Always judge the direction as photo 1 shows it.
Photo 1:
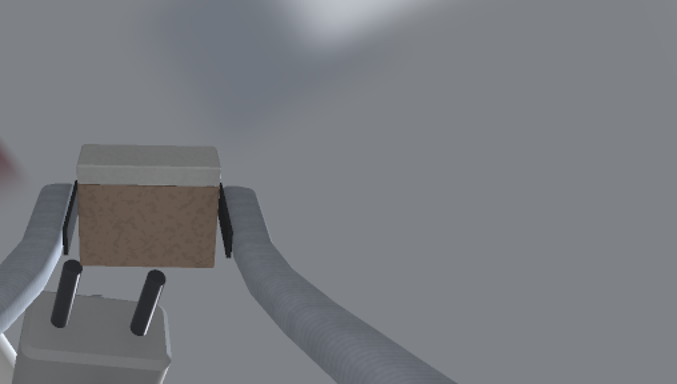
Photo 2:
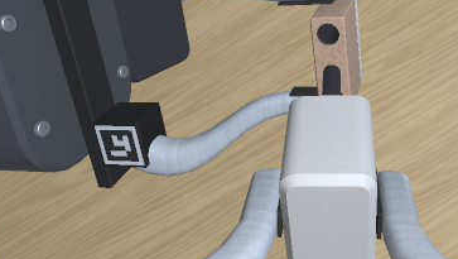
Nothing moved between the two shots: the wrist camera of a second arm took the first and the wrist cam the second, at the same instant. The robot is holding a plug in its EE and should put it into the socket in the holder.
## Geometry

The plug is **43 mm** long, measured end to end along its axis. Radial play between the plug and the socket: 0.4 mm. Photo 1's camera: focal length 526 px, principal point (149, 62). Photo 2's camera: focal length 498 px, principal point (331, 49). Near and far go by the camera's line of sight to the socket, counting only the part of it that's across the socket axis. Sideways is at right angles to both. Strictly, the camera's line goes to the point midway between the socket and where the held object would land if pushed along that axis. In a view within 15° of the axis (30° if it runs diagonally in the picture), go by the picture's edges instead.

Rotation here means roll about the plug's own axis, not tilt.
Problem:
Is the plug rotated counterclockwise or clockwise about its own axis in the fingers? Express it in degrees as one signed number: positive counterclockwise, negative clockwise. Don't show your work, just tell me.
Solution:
-2
